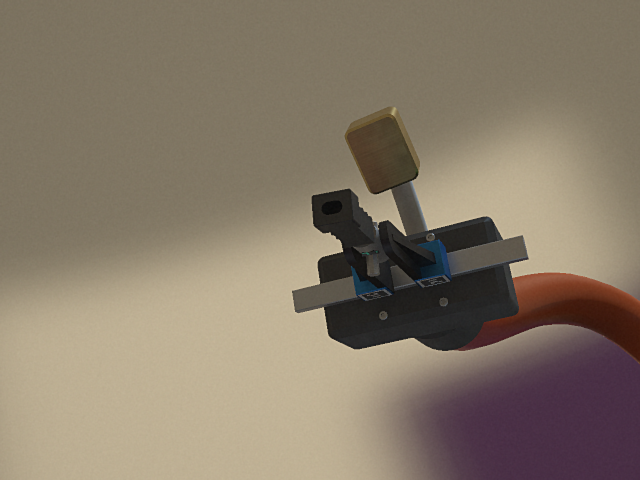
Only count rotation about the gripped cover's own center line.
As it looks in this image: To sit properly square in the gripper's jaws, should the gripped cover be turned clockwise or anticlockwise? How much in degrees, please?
anticlockwise, 4.6 degrees
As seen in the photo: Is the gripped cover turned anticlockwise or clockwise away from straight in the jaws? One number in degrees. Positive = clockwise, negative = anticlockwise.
4.6
